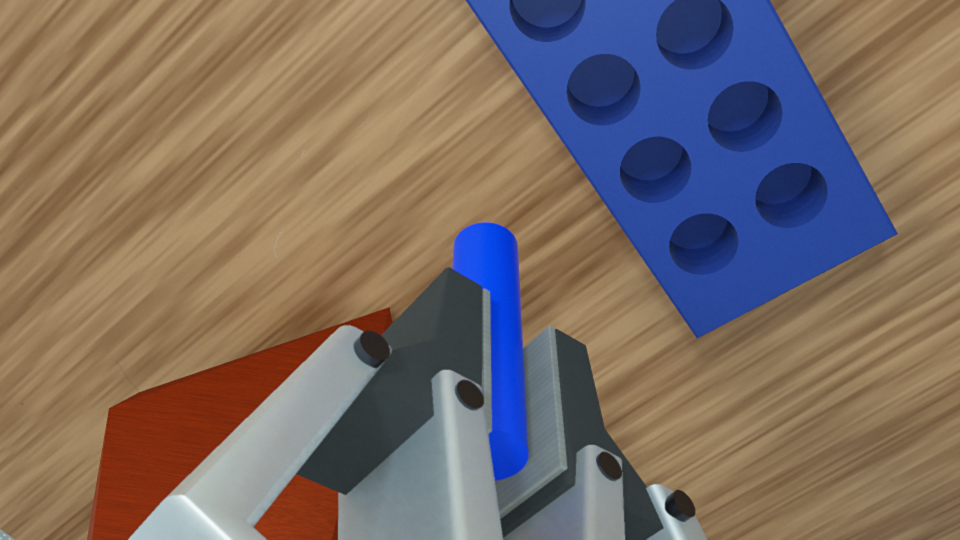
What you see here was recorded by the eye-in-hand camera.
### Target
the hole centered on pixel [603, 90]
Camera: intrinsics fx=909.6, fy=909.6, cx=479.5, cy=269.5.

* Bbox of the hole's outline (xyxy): [566, 53, 640, 125]
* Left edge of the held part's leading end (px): [453, 249]
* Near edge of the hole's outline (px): [604, 53]
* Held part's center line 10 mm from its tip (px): [485, 283]
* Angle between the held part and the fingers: 0.0°
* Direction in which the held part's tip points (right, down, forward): [0.00, -0.65, 0.76]
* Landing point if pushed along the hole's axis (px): [488, 222]

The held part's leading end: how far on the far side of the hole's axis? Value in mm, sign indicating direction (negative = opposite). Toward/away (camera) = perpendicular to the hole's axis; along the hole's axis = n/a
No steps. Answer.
26.7

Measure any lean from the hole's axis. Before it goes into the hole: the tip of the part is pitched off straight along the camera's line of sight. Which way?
Toward the lens
